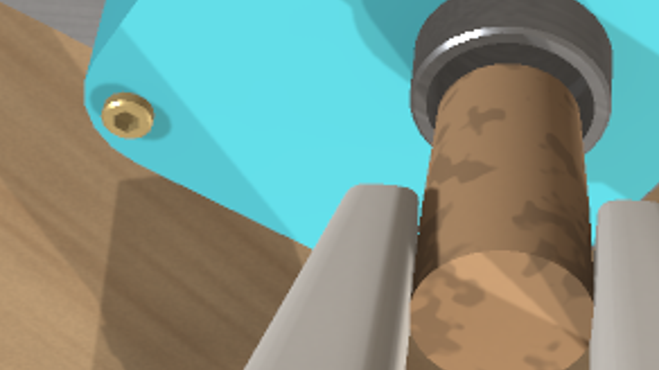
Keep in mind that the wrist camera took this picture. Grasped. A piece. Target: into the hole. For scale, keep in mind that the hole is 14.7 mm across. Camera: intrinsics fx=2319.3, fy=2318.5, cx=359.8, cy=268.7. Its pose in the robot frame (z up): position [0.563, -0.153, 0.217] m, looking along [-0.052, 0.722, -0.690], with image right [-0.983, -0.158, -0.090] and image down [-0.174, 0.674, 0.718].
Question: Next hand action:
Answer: Tilt the piece's rear end 3° away from the viewer, pivoting on its tip. Then guide it straight in.
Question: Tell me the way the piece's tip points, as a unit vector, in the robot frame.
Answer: [0.01, 0.06, -1.00]
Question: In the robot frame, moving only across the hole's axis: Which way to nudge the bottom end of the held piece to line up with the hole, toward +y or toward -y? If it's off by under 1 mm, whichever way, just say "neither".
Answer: neither
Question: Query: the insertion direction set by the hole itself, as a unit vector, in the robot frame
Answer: [0.00, 0.00, -1.00]
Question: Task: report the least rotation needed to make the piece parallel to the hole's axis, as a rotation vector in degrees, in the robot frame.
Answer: [-3, 1, 0]
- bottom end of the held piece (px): [508, 120]
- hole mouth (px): [509, 107]
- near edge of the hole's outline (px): [514, 43]
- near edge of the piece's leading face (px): [512, 63]
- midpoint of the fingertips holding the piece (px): [505, 241]
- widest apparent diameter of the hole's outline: 168 px
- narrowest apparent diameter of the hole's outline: 125 px
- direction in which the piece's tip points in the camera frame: [0.07, -0.68, 0.73]
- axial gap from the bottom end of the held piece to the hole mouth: 1.7 mm
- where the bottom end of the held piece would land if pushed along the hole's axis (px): [509, 107]
